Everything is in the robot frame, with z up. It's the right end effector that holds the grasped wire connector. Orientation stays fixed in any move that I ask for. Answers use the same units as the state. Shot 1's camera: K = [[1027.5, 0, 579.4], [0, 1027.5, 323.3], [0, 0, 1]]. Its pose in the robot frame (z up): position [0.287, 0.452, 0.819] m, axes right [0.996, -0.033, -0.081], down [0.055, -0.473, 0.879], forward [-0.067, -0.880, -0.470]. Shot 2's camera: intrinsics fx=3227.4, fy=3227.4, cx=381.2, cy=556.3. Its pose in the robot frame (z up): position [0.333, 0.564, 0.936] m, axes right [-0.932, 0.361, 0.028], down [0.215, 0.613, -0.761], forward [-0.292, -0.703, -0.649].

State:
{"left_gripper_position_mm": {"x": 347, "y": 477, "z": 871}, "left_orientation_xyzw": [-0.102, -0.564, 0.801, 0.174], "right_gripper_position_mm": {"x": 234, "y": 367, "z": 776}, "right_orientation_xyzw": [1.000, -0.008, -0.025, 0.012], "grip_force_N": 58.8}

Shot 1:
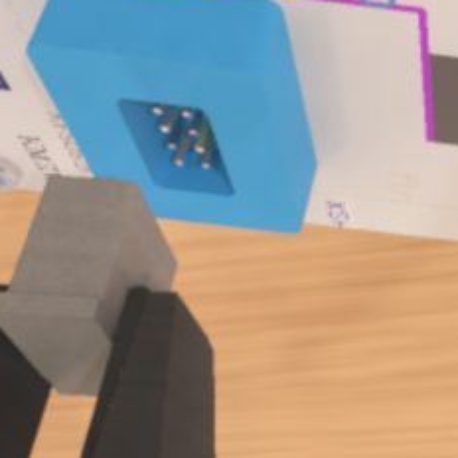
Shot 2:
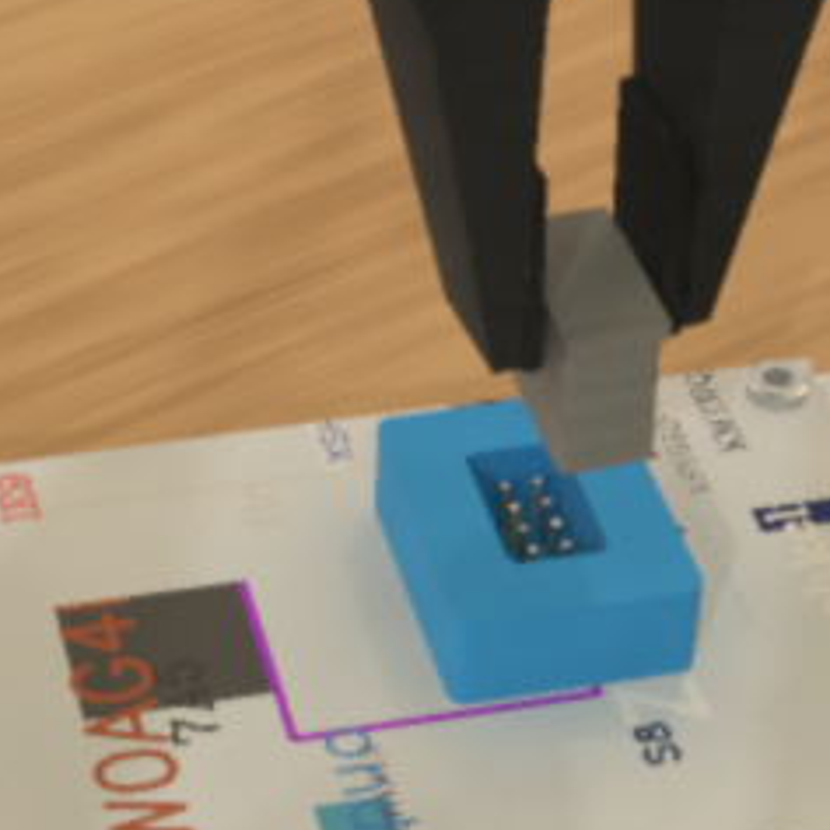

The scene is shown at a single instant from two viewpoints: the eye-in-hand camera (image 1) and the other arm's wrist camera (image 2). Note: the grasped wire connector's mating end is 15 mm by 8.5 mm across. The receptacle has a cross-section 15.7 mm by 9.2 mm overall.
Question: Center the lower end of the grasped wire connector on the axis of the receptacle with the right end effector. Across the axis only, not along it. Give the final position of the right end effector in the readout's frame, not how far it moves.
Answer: {"x": 236, "y": 364, "z": 776}
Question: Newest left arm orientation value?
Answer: [-0.102, -0.564, 0.801, 0.174]
